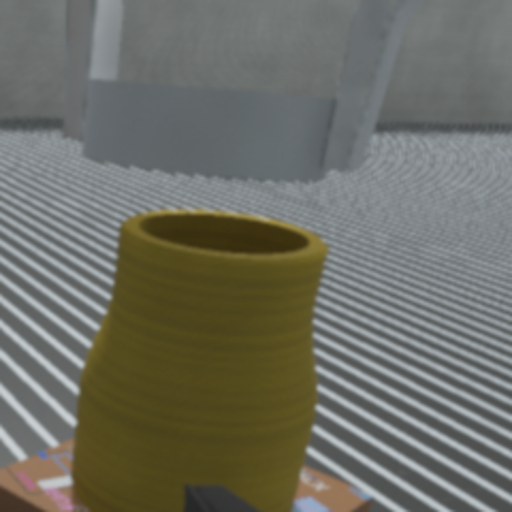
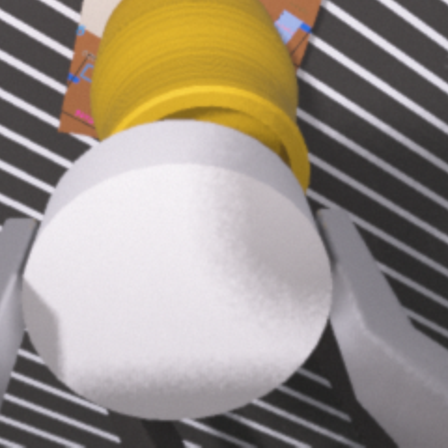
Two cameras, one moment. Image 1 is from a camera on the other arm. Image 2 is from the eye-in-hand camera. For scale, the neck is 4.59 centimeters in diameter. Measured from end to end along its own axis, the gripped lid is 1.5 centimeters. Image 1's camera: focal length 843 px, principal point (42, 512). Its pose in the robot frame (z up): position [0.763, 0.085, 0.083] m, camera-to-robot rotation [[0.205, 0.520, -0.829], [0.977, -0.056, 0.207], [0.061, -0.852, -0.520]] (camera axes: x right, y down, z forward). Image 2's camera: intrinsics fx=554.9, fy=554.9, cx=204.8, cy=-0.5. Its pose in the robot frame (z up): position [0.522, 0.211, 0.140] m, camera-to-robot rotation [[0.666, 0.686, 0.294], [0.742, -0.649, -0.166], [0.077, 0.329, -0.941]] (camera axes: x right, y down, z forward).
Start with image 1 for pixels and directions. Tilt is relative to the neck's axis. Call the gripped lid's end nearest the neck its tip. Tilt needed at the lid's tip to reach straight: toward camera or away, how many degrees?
Away, 4.3°
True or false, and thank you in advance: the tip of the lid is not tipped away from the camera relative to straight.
True
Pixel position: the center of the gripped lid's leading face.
(202, 165)
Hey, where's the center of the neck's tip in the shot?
(223, 232)
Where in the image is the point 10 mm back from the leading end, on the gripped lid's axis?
(209, 114)
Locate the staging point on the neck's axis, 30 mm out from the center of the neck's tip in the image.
(248, 80)
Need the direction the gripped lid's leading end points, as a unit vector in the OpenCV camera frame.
[-0.08, 0.89, 0.46]
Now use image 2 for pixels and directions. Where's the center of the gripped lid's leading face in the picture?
(178, 241)
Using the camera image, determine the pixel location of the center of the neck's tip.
(205, 183)
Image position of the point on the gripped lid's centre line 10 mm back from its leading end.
(179, 280)
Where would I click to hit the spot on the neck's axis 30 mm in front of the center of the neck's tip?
(219, 301)
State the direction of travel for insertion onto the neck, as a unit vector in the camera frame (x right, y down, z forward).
[-0.08, -0.33, 0.94]
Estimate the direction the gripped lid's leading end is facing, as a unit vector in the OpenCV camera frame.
[-0.05, -0.26, 0.96]
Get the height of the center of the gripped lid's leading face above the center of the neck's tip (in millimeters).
13 mm
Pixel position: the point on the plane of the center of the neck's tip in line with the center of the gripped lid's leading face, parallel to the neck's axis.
(176, 195)
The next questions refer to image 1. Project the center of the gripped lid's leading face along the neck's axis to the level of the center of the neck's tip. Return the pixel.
(192, 229)
